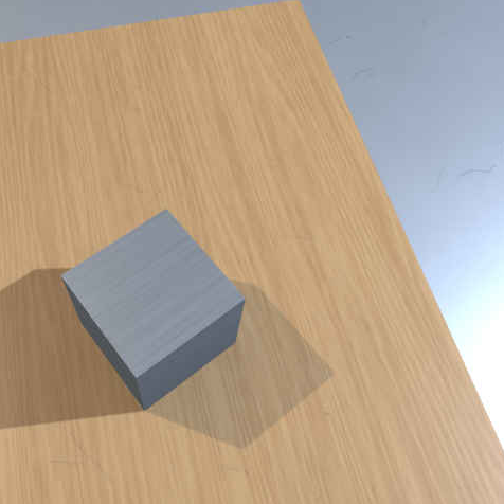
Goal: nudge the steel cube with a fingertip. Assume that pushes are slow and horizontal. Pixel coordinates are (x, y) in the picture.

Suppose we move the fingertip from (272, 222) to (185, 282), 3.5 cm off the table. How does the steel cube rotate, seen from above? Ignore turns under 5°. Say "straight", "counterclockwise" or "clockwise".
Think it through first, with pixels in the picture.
In the picture, it goes mostly left.
The center of mass is at (155, 311). Projected to the push's height, it's at (154, 304).
The push's line passes through the center of mass.
Pushing left, through the center of mass, slides it with almost no turn.
Answer: straight
